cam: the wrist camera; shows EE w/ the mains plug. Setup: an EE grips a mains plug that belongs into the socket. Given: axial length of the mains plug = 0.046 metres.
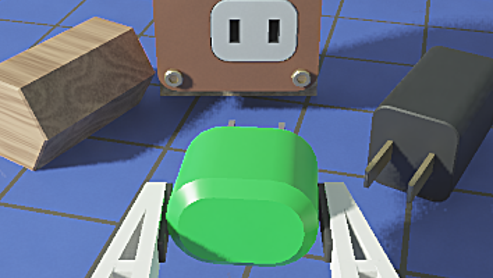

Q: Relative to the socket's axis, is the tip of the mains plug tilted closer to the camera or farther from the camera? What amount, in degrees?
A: 8° farther

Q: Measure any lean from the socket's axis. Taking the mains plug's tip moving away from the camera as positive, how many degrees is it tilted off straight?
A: 8°

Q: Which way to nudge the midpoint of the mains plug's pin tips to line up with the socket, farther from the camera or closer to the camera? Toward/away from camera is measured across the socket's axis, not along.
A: closer

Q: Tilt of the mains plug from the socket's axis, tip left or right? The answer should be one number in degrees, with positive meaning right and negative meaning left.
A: 5
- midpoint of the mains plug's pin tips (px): [256, 131]
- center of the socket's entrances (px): [254, 31]
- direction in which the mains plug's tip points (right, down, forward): [0.09, -0.40, 0.91]
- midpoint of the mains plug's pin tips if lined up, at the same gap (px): [256, 127]
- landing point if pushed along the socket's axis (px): [254, 35]
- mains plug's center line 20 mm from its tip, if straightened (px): [258, 178]
